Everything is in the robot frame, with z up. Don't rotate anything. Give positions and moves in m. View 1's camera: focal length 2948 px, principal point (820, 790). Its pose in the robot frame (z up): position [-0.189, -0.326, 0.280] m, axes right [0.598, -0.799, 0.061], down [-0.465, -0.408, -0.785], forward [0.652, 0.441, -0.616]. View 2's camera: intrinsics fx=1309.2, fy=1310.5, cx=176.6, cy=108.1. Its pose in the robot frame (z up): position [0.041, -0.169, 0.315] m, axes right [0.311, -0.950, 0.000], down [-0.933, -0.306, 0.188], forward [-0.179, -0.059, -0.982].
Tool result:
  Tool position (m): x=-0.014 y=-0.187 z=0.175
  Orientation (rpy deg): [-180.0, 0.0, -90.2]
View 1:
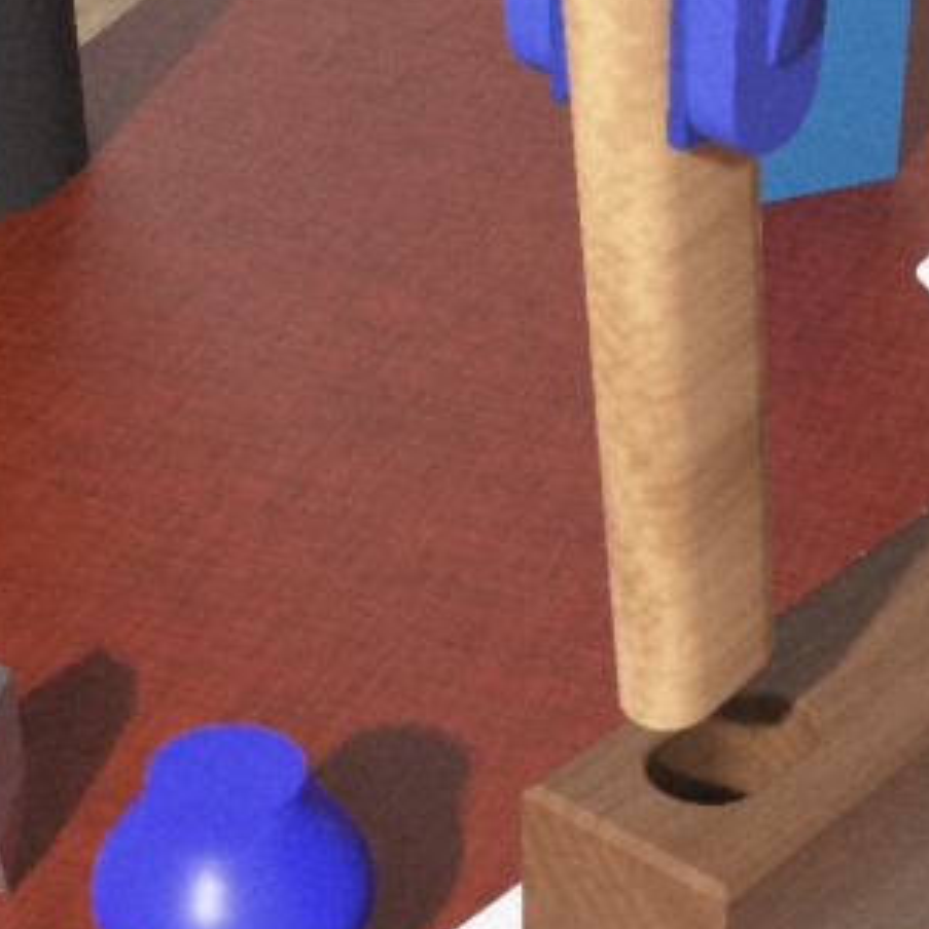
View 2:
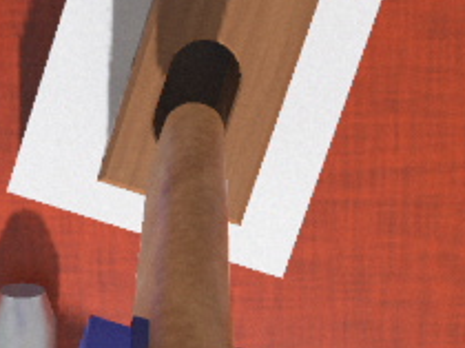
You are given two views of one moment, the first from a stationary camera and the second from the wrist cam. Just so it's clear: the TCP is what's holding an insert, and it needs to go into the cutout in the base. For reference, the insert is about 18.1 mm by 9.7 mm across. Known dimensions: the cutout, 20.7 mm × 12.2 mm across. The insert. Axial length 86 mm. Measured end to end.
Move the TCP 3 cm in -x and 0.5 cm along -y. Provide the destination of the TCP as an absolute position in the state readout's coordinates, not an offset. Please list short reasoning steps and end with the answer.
Now at x=-0.014 y=-0.187 z=0.175
Move by x=-0.030 y=-0.005 z=0.000
x: -0.014 - 0.030 = -0.044
y: -0.187 - 0.005 = -0.192
z: 0.175 + 0.000 = 0.175
Answer: x=-0.044 y=-0.192 z=0.175
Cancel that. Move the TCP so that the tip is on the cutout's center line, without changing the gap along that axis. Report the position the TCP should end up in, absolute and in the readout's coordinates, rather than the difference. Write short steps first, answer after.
Now at x=-0.014 y=-0.187 z=0.175
Move by x=0.007 y=0.000 z=0.000
x: -0.014 + 0.007 = -0.007
y: -0.187 + 0.000 = -0.187
z: 0.175 + 0.000 = 0.175
Answer: x=-0.007 y=-0.187 z=0.175
